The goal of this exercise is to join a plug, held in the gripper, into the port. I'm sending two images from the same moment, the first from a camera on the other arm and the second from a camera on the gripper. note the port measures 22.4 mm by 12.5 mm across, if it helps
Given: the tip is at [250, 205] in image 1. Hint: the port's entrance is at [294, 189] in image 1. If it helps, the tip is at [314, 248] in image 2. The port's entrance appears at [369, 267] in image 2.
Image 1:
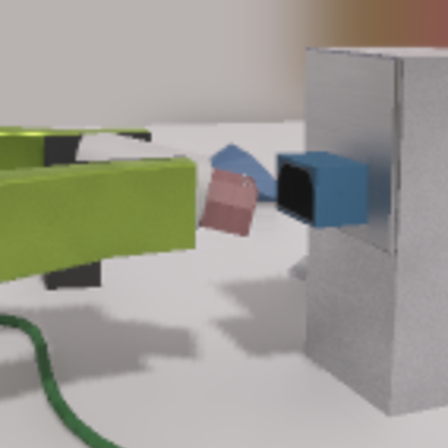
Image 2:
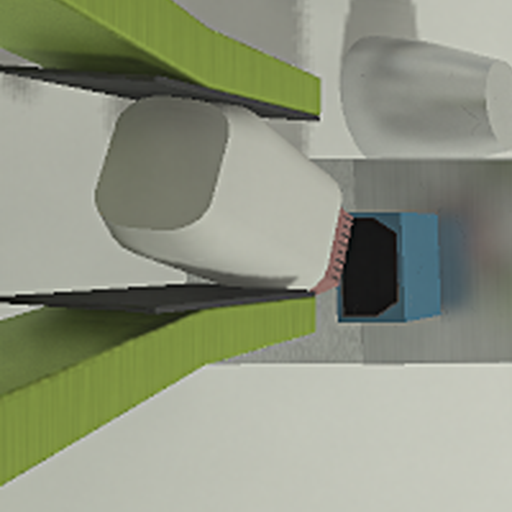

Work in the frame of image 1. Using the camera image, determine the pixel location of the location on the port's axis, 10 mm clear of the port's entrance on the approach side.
[259, 192]
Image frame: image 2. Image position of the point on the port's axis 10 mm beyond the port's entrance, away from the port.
[338, 269]
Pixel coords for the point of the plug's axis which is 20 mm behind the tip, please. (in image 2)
[263, 219]
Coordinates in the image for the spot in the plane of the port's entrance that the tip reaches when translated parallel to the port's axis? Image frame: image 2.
[349, 247]
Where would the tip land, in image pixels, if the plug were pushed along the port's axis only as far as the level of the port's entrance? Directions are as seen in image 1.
[287, 202]
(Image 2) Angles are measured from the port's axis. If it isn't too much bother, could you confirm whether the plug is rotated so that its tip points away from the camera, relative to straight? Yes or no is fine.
Yes
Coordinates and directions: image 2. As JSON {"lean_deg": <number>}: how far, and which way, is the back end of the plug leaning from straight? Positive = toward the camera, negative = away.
{"lean_deg": 15}
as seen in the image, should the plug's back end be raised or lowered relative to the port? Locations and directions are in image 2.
it should be lowered.
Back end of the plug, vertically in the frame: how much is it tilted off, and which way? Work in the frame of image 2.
16°, up
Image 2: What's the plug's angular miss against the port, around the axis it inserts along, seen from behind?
4 degrees clockwise
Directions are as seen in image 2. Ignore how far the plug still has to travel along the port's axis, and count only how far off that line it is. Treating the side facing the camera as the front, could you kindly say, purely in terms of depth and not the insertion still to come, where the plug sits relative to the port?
Behind it
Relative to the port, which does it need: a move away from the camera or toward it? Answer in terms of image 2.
toward
